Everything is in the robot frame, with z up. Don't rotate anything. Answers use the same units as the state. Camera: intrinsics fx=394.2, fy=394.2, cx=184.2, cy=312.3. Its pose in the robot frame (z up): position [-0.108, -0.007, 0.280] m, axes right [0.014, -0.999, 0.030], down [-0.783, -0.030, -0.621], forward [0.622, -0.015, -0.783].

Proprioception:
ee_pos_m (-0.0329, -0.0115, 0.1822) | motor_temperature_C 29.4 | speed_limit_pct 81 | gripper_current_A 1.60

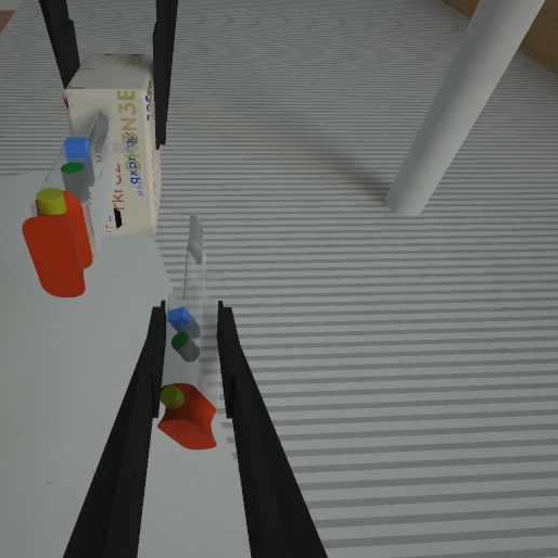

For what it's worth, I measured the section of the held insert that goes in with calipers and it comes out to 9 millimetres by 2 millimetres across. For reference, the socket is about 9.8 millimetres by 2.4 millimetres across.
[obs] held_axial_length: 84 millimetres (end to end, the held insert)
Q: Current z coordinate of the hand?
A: 0.1822
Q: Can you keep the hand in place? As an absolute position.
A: (-0.0329, -0.0115, 0.1822)
